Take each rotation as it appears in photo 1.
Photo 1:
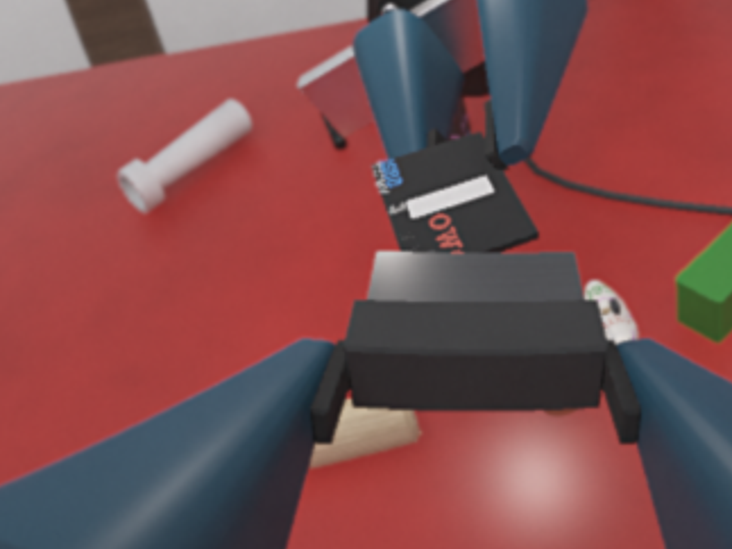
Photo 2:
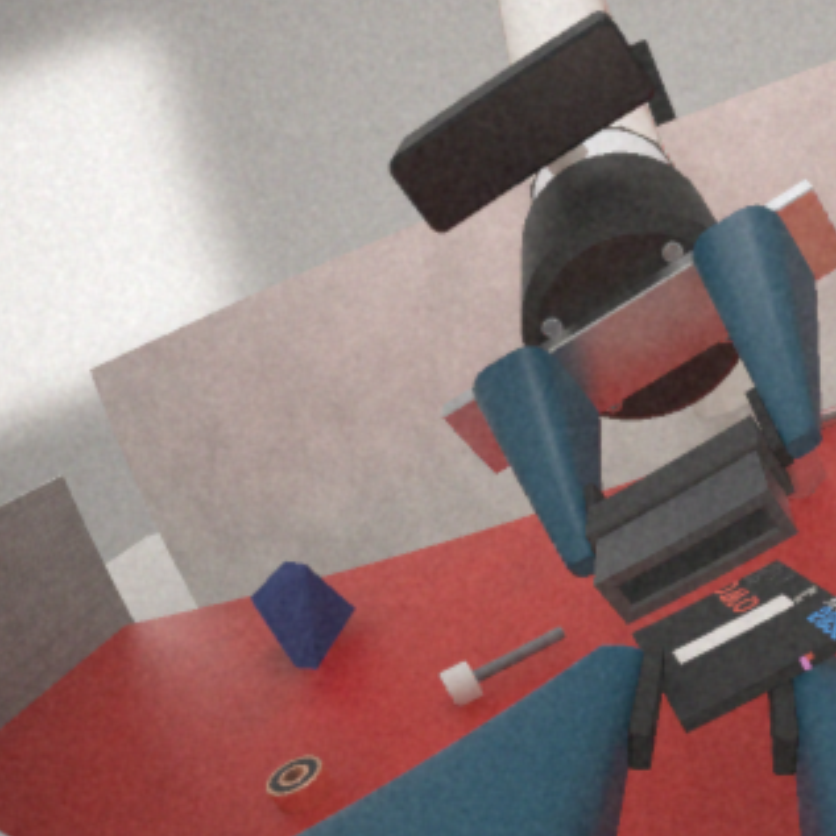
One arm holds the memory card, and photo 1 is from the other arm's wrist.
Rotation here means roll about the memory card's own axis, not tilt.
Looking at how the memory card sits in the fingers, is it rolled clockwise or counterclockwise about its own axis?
Clockwise
